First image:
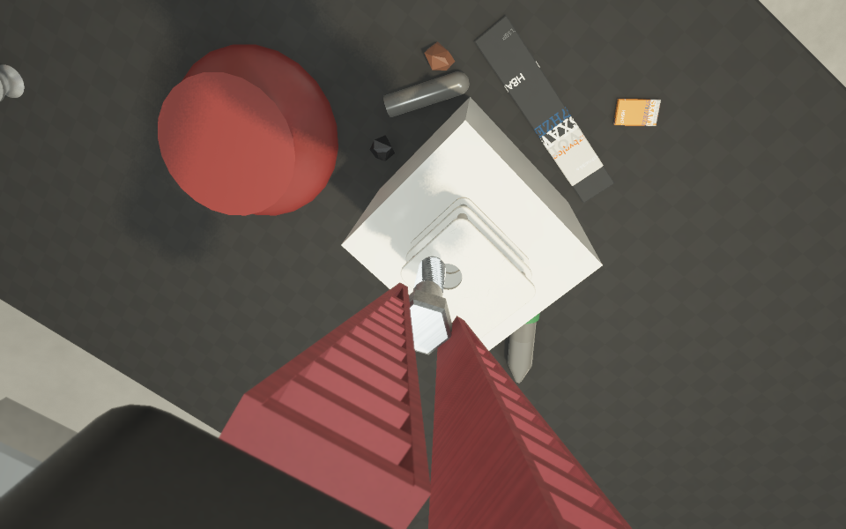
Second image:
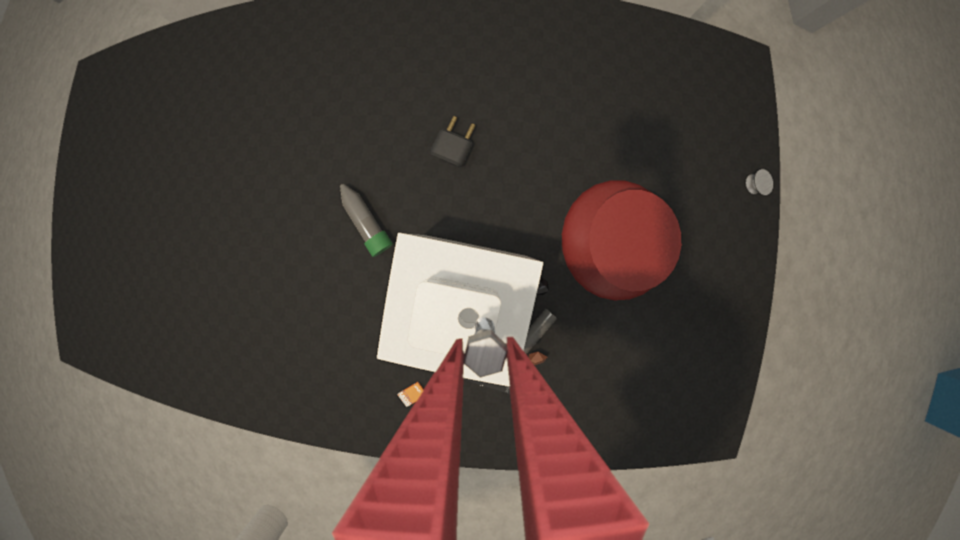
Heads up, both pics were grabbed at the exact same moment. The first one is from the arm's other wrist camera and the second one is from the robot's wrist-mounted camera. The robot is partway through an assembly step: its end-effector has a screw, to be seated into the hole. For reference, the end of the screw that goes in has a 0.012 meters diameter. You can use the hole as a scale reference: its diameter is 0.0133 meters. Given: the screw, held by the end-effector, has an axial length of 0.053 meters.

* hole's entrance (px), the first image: (447, 276)
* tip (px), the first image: (432, 268)
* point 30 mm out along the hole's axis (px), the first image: (443, 309)
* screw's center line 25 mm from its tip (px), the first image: (427, 293)
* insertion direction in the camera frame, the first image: [0.11, -0.41, 0.91]
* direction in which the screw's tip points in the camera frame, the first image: [0.09, -0.38, 0.92]
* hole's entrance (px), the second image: (468, 318)
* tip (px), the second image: (484, 326)
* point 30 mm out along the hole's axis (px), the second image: (466, 329)
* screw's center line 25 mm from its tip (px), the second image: (484, 339)
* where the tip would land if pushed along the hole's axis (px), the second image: (484, 323)
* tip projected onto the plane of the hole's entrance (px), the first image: (434, 260)

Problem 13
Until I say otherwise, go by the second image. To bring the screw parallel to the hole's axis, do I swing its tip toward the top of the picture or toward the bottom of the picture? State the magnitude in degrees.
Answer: 2° down

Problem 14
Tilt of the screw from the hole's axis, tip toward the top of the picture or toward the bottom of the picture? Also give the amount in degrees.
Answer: 2° up

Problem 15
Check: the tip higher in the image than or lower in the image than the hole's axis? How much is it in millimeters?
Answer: 3.3 mm lower

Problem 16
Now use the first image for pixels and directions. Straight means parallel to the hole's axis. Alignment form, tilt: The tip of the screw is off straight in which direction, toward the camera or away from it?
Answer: The tip is off straight by 2° away from the camera.

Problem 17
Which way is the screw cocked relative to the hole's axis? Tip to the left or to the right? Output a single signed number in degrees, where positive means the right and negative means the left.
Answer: -1
